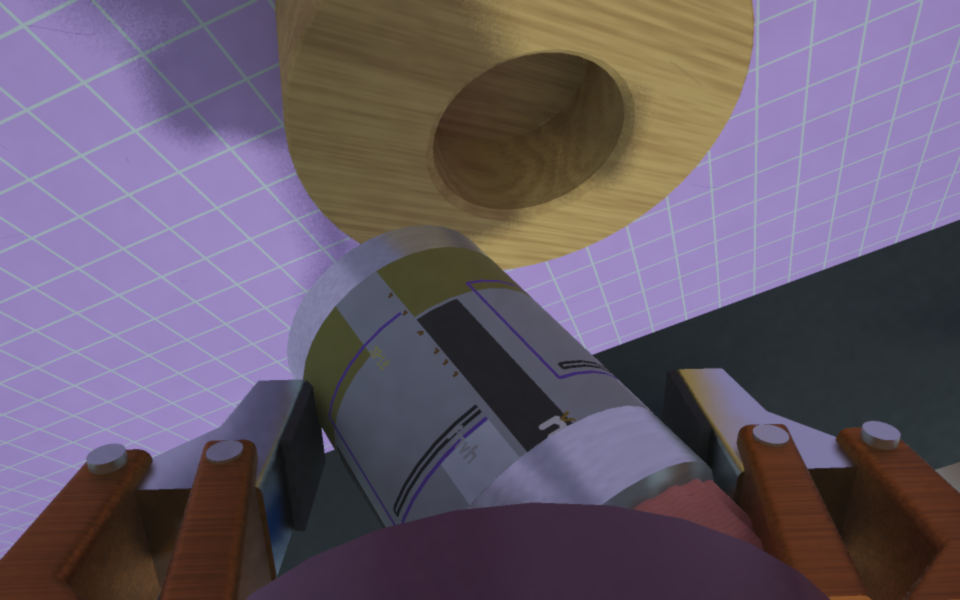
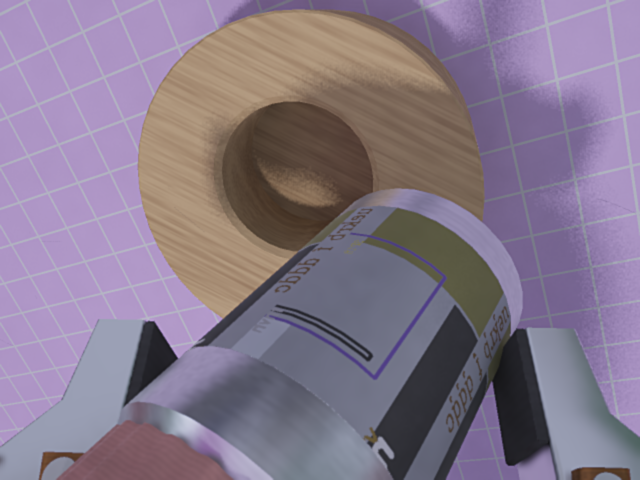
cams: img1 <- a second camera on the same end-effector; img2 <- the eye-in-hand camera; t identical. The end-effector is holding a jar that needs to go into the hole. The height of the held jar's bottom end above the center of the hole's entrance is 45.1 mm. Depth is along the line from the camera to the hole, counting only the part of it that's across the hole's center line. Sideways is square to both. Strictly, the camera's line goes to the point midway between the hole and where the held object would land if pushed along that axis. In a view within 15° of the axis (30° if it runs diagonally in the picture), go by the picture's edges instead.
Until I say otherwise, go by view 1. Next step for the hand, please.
Swing the jar's back end 22.3° to the left and 6.8° away from the viewer, pivoting on its leading end. Shift the jar 39 mm to the right and 11 mm away from the viewer. Then guide it straight in.

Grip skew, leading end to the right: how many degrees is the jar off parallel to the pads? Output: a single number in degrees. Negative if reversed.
-31.1
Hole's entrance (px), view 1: (532, 145)
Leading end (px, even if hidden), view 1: (391, 316)
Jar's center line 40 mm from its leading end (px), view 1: (510, 465)
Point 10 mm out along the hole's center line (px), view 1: (543, 173)
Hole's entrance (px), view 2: (293, 183)
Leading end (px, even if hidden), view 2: (421, 275)
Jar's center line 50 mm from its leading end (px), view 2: (281, 459)
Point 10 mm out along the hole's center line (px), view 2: (284, 193)
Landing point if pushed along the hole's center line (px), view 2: (428, 204)
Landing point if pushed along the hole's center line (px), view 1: (363, 158)
